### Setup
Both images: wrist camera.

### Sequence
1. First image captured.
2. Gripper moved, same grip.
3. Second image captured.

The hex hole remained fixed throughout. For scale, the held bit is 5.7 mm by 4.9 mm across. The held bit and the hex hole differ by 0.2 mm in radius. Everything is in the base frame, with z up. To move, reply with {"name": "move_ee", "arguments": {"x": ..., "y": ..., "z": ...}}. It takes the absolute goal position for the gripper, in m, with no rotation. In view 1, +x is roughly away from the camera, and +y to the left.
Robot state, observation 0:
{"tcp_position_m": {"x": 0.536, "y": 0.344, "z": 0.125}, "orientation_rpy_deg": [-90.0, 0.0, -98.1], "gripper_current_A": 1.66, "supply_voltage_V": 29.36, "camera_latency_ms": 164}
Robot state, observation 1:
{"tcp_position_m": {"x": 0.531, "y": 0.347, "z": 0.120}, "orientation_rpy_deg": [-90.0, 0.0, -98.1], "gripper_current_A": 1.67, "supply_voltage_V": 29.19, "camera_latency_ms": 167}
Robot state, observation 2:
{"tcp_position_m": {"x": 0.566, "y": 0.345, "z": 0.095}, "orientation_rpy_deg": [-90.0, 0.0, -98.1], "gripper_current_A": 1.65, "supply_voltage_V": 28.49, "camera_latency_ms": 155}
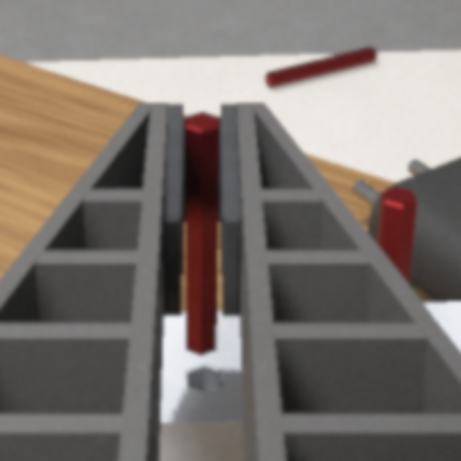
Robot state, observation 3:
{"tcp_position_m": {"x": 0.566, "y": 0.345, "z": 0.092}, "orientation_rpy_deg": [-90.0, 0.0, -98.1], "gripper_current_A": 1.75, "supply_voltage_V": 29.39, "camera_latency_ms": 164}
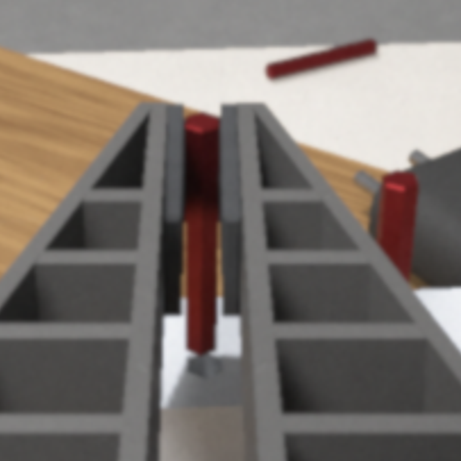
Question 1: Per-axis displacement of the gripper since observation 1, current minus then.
{"x": 0.035, "y": -0.002, "z": -0.028}
